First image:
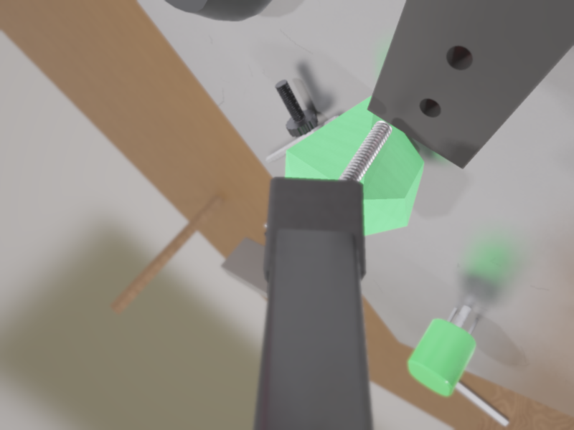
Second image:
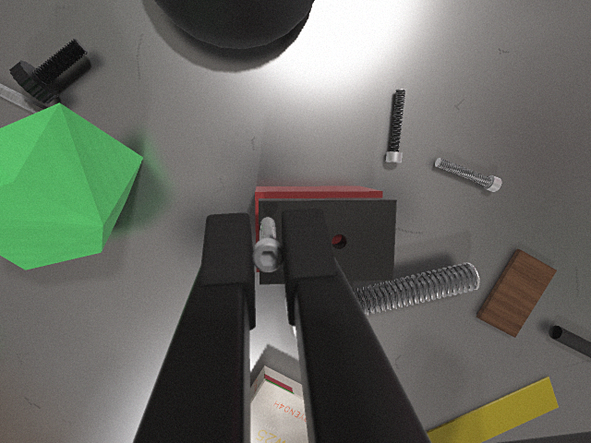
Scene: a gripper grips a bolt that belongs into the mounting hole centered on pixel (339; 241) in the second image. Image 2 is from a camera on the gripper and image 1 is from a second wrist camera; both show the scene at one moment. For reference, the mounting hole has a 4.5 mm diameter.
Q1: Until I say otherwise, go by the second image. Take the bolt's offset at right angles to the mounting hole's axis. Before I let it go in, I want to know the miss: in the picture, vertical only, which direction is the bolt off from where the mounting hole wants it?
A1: Up
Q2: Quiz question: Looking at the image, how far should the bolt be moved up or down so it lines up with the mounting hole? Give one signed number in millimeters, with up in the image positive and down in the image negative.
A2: -6.1 mm
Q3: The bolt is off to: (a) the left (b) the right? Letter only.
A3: a
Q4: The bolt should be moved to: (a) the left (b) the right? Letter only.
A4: b
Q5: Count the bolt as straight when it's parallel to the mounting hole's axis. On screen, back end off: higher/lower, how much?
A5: Lower, 5°
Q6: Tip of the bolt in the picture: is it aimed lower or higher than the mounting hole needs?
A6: higher
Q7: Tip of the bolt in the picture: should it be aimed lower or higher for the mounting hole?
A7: lower
